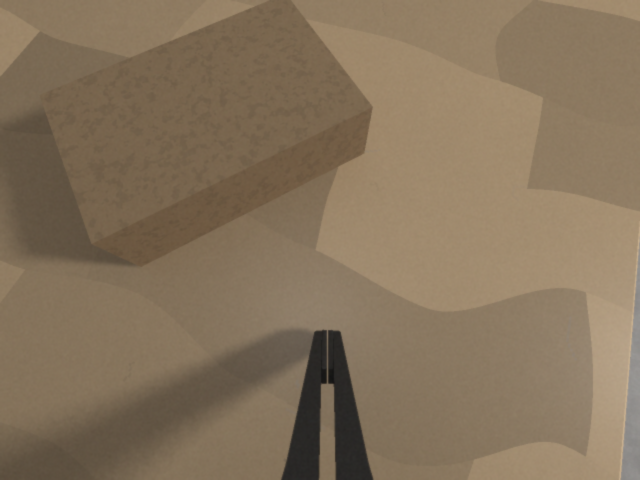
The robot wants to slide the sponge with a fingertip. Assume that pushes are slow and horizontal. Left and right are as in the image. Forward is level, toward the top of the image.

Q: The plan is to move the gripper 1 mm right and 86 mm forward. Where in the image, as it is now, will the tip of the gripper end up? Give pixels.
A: (327, 110)

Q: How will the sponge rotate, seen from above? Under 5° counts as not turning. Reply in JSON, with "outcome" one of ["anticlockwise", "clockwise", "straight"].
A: {"outcome": "anticlockwise"}

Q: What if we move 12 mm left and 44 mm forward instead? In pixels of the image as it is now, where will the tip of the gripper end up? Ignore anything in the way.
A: (291, 207)

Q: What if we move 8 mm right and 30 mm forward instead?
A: (350, 245)
